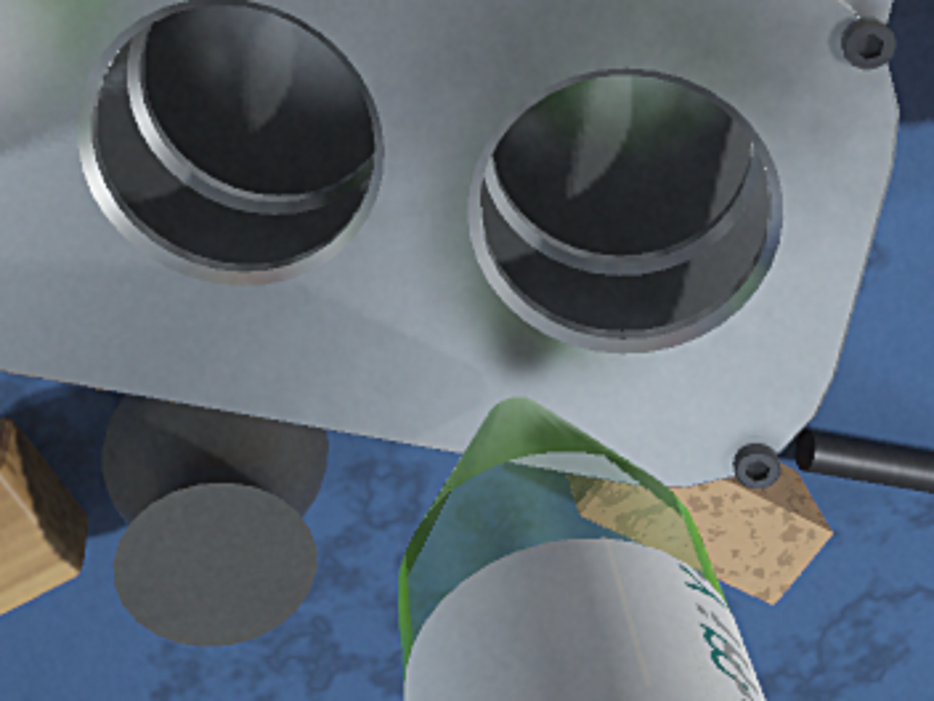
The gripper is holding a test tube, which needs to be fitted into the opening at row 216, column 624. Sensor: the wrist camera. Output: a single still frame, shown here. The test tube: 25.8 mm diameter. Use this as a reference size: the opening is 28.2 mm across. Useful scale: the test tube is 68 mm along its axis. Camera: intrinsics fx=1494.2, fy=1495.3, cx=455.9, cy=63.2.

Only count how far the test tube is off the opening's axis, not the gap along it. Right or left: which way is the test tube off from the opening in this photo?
It's off to the left.
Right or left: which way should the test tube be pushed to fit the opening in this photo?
It should be pushed to the right.
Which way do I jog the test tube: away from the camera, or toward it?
toward
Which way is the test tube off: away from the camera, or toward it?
away
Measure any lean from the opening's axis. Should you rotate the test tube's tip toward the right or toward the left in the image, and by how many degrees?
Toward the right, 10°
